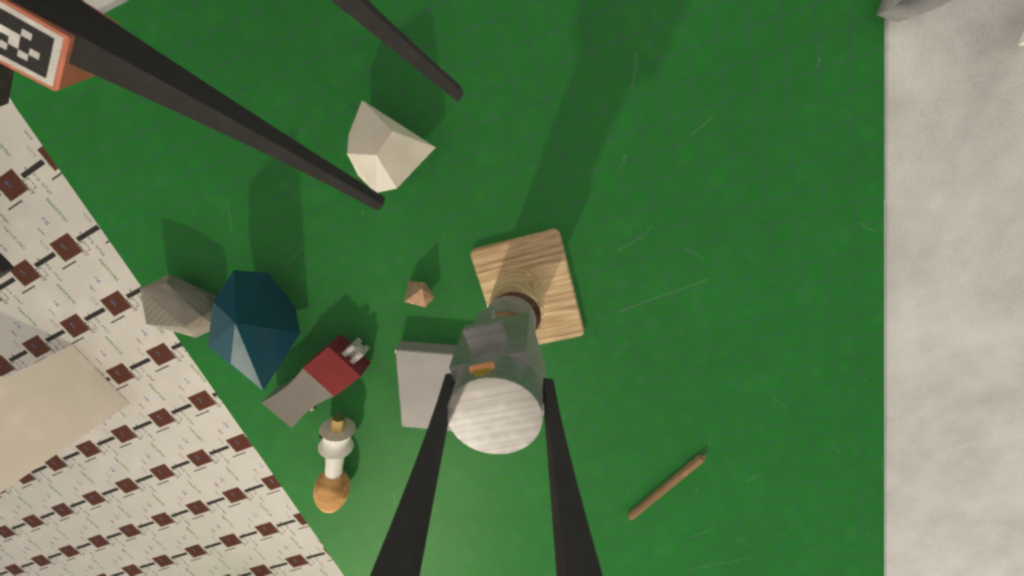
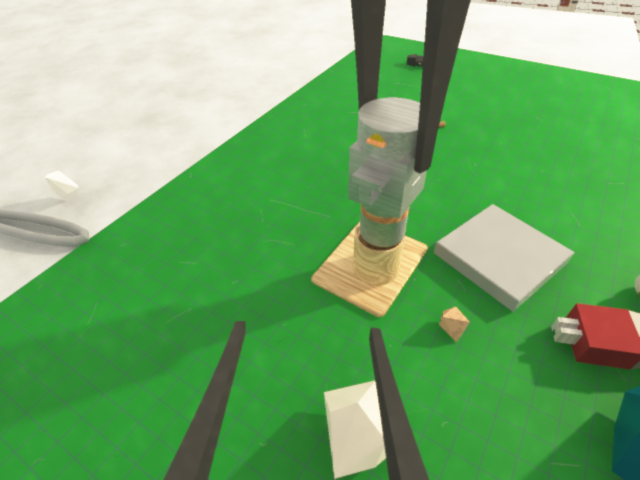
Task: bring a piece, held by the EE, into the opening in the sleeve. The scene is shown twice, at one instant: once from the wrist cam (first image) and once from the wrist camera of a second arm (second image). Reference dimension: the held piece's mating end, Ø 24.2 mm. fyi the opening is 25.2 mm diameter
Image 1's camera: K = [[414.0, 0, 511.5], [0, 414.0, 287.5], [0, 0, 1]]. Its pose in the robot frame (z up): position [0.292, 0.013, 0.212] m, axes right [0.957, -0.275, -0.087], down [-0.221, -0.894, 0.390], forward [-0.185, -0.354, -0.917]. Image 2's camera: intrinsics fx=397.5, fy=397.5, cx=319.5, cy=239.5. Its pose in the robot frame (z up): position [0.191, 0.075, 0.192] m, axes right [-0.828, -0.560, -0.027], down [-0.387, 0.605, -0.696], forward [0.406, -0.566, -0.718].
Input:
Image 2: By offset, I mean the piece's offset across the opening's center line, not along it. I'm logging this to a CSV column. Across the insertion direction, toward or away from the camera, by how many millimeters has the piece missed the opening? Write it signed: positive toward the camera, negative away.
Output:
2

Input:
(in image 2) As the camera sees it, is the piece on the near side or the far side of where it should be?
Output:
the near side

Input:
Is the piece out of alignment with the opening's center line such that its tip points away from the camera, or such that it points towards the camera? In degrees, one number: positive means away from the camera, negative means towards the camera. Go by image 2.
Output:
-1

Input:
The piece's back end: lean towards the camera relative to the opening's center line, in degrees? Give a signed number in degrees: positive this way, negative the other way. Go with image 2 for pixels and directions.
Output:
-1
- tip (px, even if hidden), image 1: [510, 318]
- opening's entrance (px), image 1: [514, 315]
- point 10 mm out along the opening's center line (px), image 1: [513, 325]
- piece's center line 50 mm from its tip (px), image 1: [499, 383]
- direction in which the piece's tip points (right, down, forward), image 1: [0.07, -0.40, 0.91]
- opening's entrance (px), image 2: [379, 233]
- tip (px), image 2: [382, 231]
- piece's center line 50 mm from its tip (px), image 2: [390, 151]
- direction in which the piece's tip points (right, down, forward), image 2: [0.03, 0.71, 0.70]
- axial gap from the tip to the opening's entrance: 3 mm
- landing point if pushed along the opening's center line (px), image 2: [381, 236]
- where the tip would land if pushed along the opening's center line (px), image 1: [510, 314]
